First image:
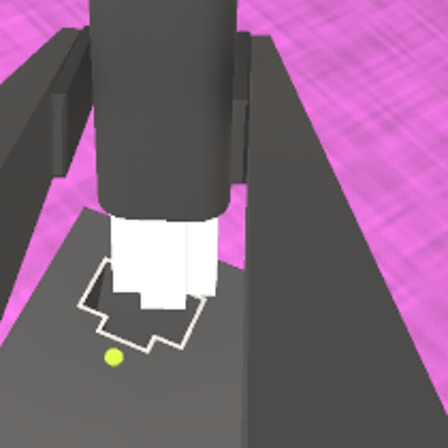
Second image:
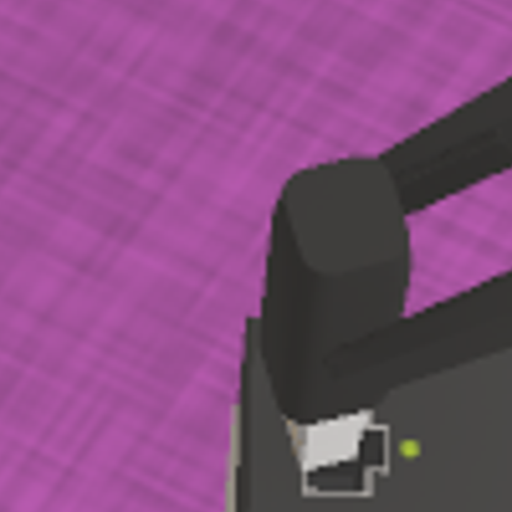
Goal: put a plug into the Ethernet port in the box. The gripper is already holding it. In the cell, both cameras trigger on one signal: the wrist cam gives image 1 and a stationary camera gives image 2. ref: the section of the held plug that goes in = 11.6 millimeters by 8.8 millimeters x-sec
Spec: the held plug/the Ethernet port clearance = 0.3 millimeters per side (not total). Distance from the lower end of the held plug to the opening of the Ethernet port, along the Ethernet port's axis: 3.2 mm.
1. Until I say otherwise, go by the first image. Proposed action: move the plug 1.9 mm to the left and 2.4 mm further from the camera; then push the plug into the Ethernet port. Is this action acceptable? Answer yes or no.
No. That move goes the wrong way. Tilt the plug's upper end 9 deg to the right, pivoting on its lower end. Roll it 18 deg clockwise, as seen from its upper end. Shift the plug 1.9 mm to the left and 2.4 mm nearer to the camera. Then slide it straight in.
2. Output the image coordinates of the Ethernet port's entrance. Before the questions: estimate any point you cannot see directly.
[142, 302]
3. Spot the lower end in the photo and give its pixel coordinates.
[166, 273]
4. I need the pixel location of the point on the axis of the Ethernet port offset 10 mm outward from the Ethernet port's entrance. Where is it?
[155, 248]
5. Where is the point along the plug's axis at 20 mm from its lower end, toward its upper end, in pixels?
[165, 146]
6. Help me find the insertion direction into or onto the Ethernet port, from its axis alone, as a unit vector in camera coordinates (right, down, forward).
[-0.18, 0.72, 0.67]
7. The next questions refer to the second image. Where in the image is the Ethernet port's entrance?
[336, 447]
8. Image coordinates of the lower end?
[314, 421]
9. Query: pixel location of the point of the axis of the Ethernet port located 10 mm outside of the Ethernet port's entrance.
[342, 398]
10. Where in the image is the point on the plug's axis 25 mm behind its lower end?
[329, 324]
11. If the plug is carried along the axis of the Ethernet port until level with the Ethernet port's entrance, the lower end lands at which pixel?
[312, 437]
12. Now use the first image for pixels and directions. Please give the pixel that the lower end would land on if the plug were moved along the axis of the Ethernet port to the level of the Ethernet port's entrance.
[162, 290]
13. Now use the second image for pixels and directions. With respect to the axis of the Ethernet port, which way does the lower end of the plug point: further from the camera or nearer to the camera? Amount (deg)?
Further, 9 deg
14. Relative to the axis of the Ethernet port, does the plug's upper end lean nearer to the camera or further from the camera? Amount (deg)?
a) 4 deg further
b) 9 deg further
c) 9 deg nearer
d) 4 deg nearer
c
